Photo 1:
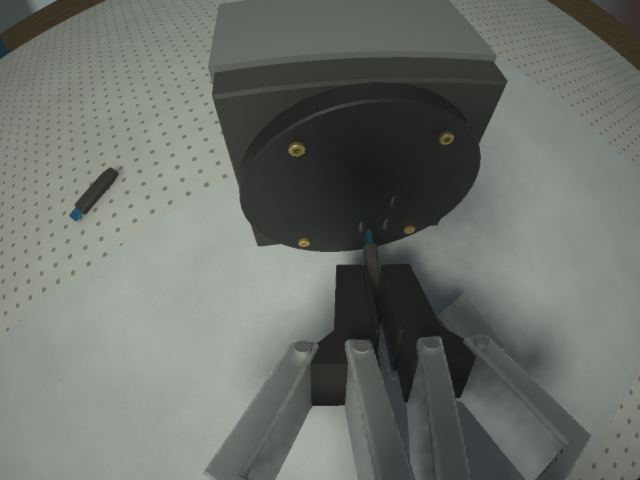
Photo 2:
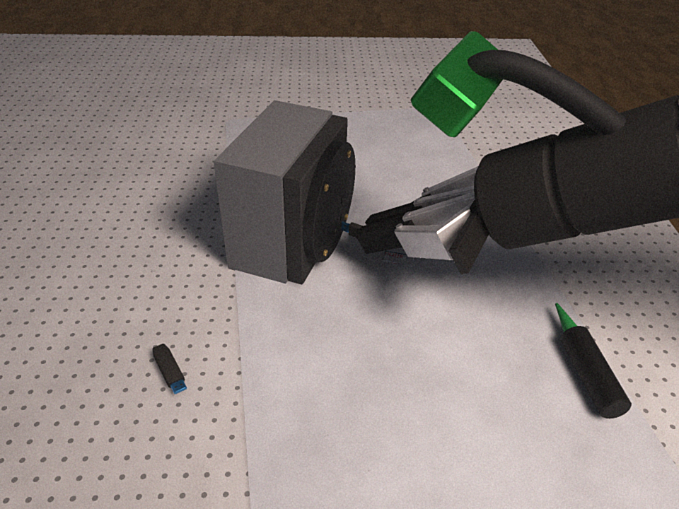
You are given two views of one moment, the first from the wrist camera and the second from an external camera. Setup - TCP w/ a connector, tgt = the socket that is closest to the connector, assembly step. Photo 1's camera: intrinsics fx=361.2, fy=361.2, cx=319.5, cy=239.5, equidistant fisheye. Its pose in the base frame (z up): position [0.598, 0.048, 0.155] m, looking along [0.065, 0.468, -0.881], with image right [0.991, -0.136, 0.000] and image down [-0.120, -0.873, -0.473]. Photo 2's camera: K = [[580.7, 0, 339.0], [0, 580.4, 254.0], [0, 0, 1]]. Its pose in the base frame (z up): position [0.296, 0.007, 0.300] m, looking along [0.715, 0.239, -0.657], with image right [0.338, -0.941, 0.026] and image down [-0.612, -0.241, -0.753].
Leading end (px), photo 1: [368, 234]
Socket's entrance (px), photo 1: [361, 227]
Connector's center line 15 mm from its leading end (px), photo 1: [370, 267]
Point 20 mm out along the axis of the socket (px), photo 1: [370, 270]
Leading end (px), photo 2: [341, 225]
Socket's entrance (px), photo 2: [335, 227]
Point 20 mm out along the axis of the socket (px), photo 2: [360, 233]
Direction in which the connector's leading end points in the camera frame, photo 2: [-0.89, -0.32, 0.34]
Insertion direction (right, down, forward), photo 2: [-0.94, -0.24, 0.24]
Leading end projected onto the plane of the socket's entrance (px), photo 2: [336, 224]
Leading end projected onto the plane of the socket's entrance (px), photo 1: [366, 225]
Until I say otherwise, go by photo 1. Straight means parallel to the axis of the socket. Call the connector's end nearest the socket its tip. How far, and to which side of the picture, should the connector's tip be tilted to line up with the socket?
8° to the left
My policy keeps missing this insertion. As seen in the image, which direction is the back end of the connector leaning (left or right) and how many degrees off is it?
Left, 8 degrees
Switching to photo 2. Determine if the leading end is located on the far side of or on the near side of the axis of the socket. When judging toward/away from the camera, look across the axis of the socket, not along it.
Far side
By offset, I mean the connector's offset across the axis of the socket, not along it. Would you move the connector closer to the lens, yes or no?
Yes
